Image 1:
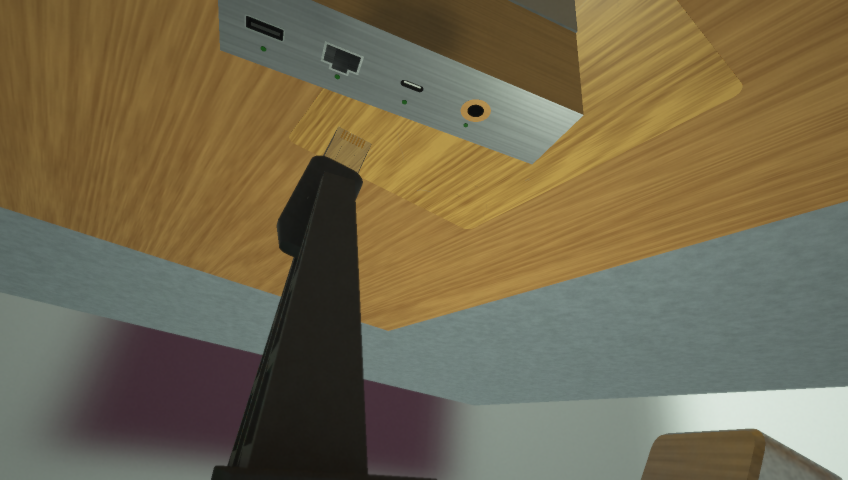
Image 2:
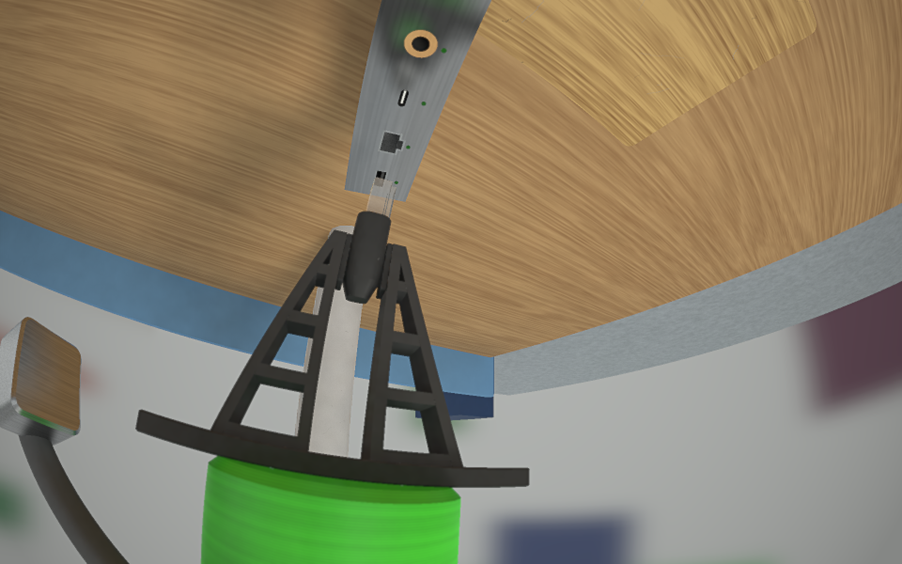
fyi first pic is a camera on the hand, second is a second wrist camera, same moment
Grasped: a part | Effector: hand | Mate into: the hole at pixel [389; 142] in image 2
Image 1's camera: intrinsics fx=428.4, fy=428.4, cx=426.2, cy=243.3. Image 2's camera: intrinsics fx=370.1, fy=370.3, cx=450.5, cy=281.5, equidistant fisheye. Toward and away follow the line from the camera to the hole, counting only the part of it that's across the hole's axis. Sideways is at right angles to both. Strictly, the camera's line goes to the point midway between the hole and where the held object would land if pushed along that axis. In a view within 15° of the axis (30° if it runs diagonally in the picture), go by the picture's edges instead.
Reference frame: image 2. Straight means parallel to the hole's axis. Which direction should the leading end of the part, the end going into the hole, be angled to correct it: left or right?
left
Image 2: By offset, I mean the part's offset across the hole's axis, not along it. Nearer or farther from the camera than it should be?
nearer
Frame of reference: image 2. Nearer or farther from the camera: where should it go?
farther
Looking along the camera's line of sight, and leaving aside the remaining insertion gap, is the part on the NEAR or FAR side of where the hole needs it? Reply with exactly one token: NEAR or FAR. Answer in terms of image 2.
NEAR
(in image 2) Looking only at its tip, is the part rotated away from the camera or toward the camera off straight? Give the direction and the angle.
Toward the camera, 9°
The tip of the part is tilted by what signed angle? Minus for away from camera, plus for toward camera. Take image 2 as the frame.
+9°
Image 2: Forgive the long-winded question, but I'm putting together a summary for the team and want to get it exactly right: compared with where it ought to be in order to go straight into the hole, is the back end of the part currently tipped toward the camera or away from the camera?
Away
